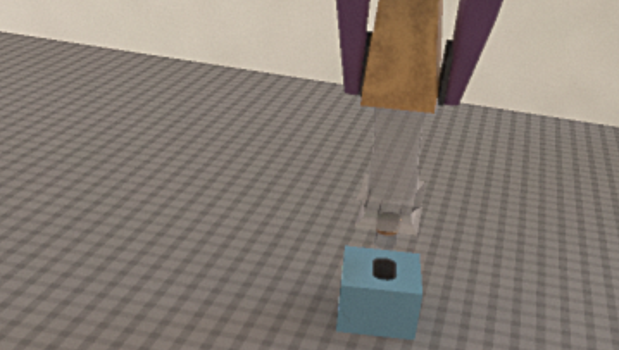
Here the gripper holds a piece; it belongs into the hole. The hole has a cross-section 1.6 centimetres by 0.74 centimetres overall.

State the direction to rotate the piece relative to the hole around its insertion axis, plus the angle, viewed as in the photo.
counterclockwise, 6°
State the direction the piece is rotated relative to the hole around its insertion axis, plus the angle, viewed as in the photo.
clockwise, 6°
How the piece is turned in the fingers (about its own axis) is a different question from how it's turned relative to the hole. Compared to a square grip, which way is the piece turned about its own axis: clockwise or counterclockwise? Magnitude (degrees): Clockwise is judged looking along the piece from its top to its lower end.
6° clockwise
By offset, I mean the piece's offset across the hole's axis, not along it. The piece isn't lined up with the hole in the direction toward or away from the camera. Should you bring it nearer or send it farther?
Nearer
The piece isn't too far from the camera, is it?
Yes, it is.
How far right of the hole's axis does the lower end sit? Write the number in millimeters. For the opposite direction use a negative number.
-1
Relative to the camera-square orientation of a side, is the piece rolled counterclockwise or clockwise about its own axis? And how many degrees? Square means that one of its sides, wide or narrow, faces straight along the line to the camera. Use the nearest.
4° clockwise
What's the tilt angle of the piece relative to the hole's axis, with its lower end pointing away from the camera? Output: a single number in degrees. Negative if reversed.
1
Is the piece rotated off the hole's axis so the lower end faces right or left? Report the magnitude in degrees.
2° right
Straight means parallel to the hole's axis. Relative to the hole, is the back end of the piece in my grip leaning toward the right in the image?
No
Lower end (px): [386, 239]
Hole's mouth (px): [384, 268]
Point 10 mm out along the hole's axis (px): [388, 241]
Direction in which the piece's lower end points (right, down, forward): [-0.05, 0.84, 0.54]
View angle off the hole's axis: 63°
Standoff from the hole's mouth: 9 mm
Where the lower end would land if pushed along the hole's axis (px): [383, 264]
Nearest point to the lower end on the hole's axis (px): [388, 243]
